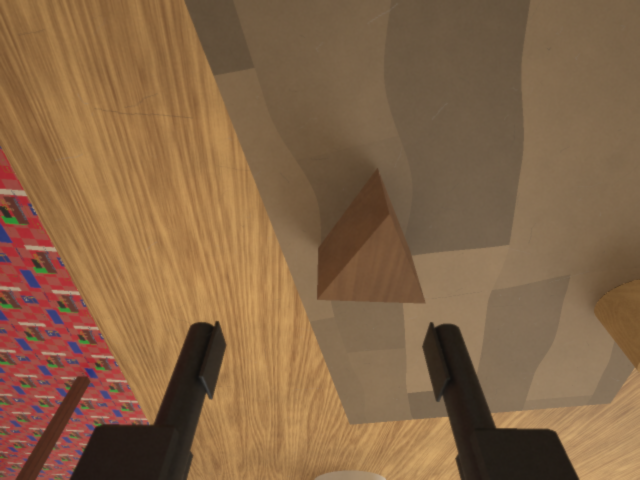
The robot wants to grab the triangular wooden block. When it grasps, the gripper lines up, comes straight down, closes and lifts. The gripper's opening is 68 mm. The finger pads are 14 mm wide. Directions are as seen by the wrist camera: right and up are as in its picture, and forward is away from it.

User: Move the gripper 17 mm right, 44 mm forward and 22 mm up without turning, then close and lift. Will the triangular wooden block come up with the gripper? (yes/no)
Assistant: yes

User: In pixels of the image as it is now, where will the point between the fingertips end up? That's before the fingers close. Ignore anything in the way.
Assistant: [359, 260]
